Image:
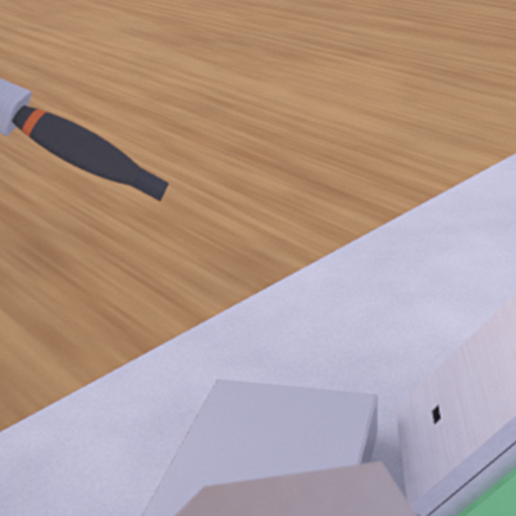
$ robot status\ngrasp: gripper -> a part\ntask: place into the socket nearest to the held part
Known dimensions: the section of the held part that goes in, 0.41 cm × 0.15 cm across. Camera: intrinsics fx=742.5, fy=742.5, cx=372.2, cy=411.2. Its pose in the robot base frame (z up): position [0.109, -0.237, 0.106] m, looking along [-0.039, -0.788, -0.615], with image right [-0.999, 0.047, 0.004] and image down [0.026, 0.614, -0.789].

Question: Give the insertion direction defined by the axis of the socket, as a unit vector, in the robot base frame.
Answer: [-0.77, 0.00, -0.64]

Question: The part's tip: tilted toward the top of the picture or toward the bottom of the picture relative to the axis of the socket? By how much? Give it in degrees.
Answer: up, 7°

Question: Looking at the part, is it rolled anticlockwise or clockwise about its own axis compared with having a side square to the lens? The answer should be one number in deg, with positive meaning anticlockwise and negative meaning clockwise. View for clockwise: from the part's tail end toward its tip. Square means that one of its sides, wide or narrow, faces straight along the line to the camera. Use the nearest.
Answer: -27

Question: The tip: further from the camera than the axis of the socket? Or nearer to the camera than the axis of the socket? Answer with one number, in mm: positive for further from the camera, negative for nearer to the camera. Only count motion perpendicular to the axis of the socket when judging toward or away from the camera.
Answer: -4.8

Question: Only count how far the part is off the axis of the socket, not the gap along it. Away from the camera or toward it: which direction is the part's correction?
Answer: Away from the camera.

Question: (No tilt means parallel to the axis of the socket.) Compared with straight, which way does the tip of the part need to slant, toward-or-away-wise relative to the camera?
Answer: Away from the camera

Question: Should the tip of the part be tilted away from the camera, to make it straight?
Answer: Yes

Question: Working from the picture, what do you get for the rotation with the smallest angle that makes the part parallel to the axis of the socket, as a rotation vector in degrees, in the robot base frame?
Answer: [-1, -8, 1]

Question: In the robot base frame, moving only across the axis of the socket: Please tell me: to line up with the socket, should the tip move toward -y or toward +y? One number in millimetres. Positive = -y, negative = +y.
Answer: 1.8

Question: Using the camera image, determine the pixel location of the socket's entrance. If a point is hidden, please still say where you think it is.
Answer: (436, 414)

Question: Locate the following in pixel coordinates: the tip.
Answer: (165, 192)

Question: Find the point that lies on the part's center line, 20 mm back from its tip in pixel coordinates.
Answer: (35, 123)

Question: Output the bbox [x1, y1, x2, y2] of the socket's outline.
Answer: [431, 404, 440, 424]

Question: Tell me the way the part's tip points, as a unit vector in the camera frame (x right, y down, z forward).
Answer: [0.85, 0.40, 0.35]

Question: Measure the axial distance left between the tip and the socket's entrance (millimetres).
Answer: 64.6 mm

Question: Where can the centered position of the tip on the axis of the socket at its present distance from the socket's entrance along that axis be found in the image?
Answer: (143, 222)

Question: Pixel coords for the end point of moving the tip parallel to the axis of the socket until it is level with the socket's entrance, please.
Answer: (463, 396)
